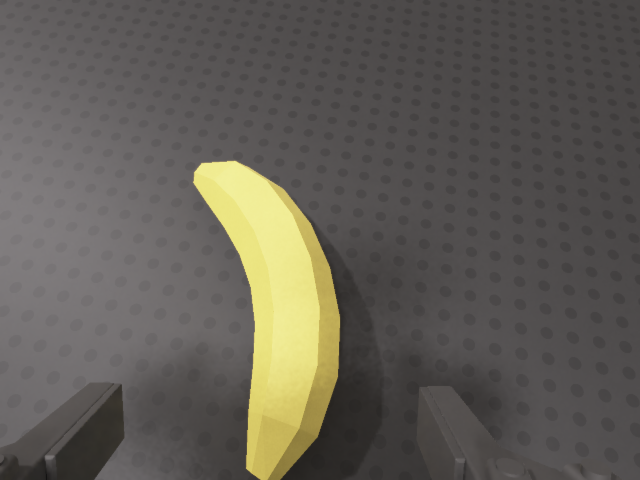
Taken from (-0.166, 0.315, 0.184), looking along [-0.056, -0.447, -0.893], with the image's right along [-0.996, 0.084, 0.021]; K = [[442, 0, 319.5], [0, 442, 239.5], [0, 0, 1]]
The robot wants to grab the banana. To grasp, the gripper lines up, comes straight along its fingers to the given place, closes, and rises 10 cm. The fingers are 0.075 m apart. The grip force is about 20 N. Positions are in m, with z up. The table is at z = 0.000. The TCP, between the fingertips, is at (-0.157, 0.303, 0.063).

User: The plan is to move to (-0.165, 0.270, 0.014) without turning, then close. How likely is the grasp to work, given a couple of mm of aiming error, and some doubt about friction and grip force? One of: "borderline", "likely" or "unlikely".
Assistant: likely

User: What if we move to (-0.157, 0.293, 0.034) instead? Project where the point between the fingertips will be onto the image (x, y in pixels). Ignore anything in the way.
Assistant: (277, 391)

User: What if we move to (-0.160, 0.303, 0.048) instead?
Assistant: (285, 416)

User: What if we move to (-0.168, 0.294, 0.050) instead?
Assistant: (310, 381)

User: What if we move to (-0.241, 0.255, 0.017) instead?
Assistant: (480, 281)

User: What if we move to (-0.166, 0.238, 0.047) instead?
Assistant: (292, 219)

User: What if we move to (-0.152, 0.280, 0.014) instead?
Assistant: (265, 362)
